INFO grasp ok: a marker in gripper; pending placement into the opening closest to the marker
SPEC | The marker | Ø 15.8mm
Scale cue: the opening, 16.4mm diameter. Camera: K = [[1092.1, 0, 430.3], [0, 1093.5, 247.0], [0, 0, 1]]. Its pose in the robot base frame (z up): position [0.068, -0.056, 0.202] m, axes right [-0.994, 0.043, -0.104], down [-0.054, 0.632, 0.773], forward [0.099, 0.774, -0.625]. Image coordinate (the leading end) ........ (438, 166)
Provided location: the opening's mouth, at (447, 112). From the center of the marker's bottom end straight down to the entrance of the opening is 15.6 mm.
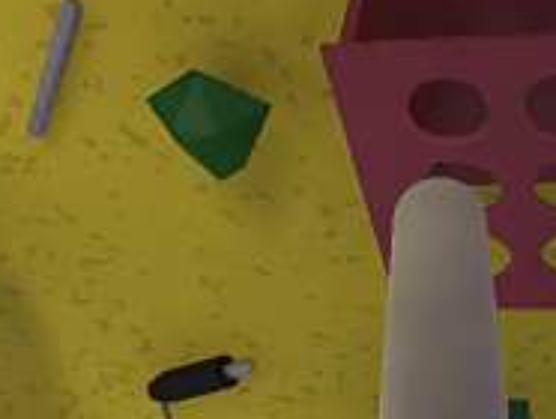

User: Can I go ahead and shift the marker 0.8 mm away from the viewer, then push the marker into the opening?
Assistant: Not yet. Swing the marker's tail end 3 degrees to the left and 26 degrees away from the viewer, pivoting on its leading end. Then make that move, and slide it straight in.
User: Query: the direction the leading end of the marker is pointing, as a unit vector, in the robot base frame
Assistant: [0.11, 0.42, -0.90]
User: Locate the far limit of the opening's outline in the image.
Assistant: (443, 141)
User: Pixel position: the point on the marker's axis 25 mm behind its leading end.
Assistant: (439, 220)
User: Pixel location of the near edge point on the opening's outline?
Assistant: (451, 82)
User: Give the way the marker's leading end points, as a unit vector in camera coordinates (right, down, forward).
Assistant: [0.00, -0.44, 0.90]
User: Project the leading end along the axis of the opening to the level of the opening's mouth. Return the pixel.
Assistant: (446, 109)
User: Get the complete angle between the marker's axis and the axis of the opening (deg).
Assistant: 26
